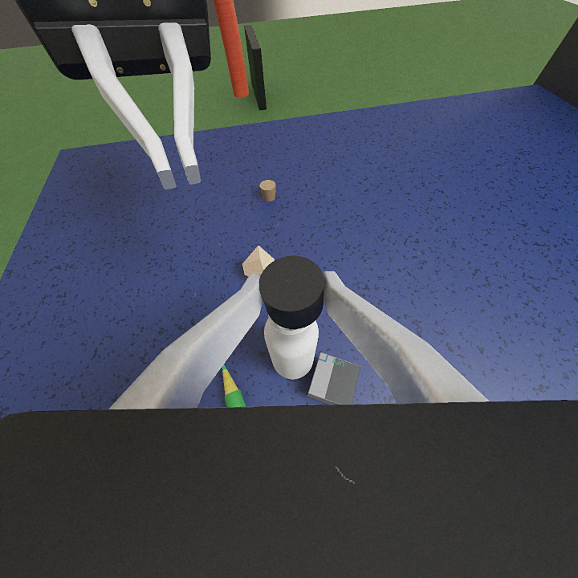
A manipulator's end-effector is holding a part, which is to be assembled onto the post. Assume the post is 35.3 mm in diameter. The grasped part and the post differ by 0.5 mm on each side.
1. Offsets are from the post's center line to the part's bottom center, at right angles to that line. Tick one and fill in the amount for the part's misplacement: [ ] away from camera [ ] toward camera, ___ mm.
Toward camera, 2 mm
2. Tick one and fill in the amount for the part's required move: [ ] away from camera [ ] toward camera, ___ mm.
Away from camera, 2 mm
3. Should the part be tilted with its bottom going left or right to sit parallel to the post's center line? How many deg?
left, 4°
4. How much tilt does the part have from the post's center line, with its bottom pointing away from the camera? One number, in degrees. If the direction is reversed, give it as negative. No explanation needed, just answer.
-1
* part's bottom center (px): (294, 302)
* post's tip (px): (290, 313)
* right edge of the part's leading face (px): (323, 300)
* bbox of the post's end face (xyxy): [269, 294, 311, 333]
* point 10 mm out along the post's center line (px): (289, 307)
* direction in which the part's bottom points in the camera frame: [0.10, 0.53, 0.84]
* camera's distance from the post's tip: 20.4 cm
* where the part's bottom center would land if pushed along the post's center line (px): (294, 315)
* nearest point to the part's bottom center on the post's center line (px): (289, 299)
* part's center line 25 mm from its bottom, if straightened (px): (294, 284)
